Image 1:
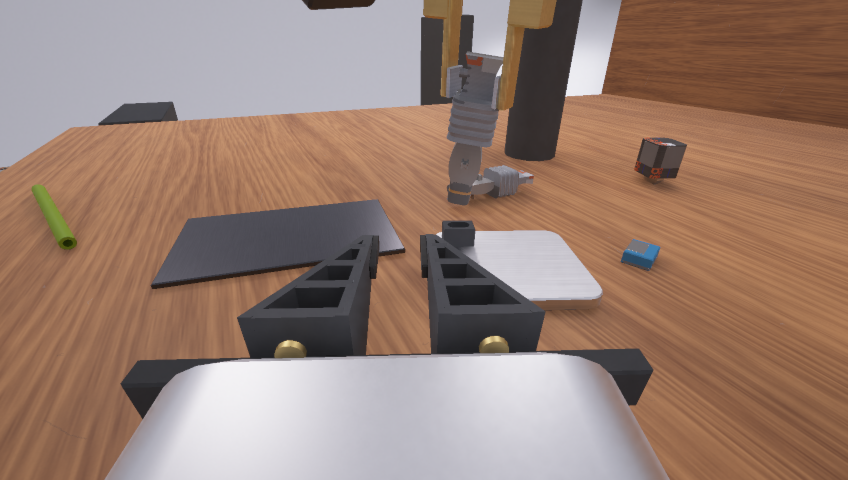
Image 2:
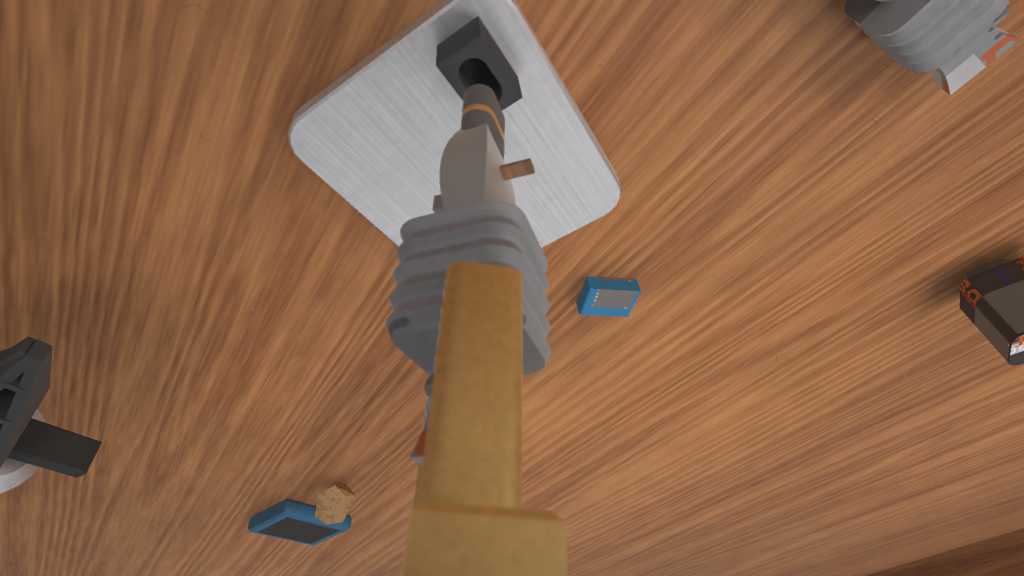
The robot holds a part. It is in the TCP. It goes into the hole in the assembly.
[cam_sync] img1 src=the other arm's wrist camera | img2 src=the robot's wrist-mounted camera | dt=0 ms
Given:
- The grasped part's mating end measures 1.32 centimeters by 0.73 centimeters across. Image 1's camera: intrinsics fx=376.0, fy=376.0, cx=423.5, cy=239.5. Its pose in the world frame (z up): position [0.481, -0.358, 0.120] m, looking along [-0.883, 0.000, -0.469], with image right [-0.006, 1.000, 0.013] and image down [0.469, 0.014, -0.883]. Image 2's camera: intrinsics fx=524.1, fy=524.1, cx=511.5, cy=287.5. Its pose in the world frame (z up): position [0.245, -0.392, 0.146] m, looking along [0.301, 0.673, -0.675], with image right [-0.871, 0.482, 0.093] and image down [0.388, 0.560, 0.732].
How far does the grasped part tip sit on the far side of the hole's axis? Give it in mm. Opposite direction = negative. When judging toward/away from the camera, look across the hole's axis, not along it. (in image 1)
0.7

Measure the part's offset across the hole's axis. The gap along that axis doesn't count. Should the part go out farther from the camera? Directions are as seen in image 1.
No

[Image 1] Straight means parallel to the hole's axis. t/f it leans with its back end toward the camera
true

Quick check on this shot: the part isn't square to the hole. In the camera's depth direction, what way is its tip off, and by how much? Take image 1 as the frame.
Away from the camera, 9°

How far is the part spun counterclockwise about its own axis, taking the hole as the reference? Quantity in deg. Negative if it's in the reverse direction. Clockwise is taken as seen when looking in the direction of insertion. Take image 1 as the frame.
-13

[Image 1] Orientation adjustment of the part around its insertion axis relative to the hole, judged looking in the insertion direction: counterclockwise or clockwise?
counterclockwise

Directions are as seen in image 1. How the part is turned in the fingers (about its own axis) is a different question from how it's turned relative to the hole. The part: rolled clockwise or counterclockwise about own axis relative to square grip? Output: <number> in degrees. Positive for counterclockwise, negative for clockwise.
30

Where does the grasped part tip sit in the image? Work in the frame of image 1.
x=457, y=201

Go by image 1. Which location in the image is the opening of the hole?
x=458, y=224

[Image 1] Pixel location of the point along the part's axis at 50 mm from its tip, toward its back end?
x=473, y=119

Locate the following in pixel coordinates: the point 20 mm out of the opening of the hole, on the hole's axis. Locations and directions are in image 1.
x=460, y=194

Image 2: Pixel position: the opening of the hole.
x=480, y=83

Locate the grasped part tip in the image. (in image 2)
x=484, y=107

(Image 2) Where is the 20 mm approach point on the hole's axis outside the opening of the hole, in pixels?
x=485, y=124

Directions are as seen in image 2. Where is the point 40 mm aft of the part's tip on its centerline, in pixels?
x=477, y=246

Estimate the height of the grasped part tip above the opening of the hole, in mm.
15.1 mm

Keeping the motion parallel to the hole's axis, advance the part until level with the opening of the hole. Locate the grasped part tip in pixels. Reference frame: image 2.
x=481, y=77

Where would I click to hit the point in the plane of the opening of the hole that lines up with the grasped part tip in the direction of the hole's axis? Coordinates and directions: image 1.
x=456, y=224

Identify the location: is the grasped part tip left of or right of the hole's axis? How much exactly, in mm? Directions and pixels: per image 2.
right, 0.2 mm

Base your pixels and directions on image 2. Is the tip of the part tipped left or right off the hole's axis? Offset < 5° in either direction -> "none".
right

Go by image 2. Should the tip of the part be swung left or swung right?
It should be swung left.
